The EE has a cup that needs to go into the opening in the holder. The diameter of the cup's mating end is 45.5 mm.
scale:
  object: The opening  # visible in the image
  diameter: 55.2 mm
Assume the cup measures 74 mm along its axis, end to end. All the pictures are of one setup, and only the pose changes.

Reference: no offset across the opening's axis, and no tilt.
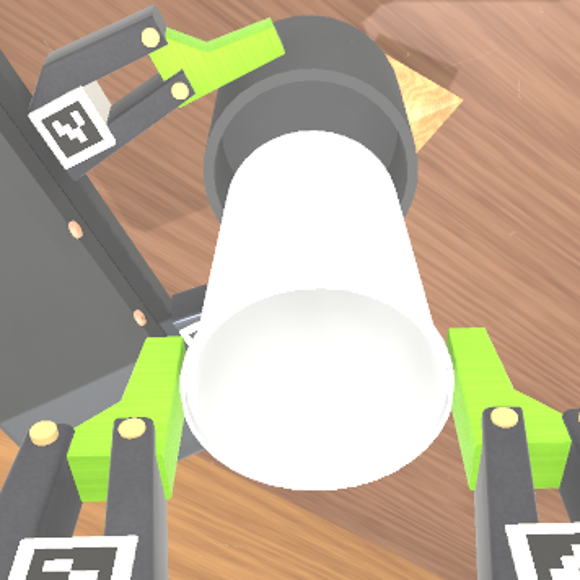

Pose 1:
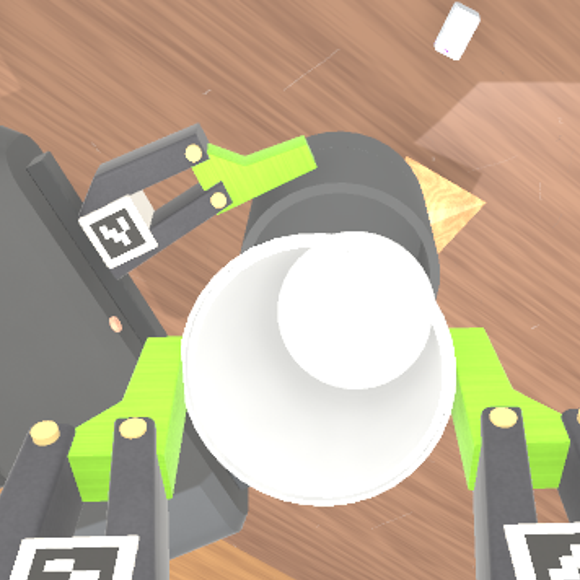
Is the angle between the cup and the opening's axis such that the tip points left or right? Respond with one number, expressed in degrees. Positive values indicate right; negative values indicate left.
7
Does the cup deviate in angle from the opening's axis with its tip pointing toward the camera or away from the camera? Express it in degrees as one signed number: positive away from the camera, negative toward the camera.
20
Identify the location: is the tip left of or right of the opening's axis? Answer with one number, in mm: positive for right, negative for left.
4
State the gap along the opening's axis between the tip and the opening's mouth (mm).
21

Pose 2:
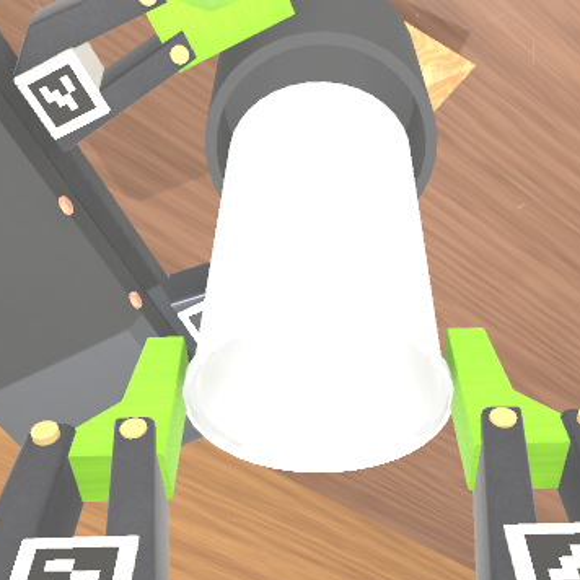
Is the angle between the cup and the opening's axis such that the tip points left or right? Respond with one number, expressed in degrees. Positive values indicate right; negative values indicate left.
2
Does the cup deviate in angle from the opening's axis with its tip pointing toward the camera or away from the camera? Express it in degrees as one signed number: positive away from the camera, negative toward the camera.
-11
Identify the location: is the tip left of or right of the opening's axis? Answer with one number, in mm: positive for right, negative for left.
-1
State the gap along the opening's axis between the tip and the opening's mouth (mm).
11

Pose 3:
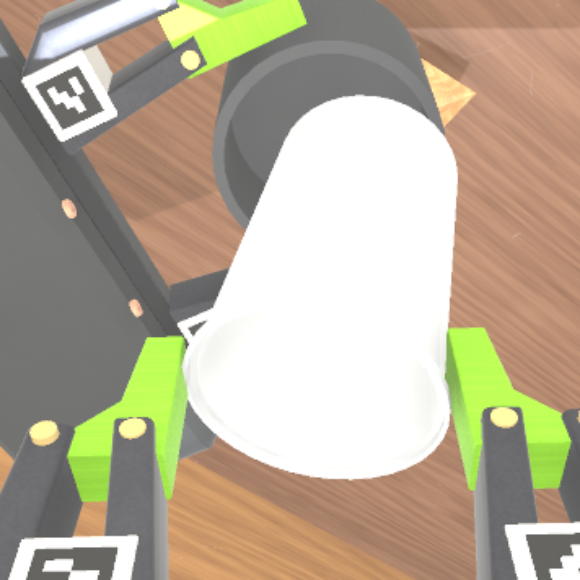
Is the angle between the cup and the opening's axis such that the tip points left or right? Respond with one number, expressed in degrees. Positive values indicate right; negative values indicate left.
13
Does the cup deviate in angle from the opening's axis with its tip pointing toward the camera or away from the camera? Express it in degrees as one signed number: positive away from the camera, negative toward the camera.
-9
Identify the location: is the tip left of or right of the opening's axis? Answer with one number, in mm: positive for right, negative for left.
9
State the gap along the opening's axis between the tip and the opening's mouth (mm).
9
